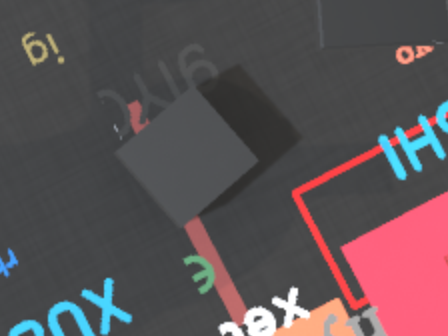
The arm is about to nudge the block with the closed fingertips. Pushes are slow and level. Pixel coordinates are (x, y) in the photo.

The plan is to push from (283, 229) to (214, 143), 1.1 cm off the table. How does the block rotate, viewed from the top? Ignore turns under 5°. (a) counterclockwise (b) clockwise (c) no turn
a
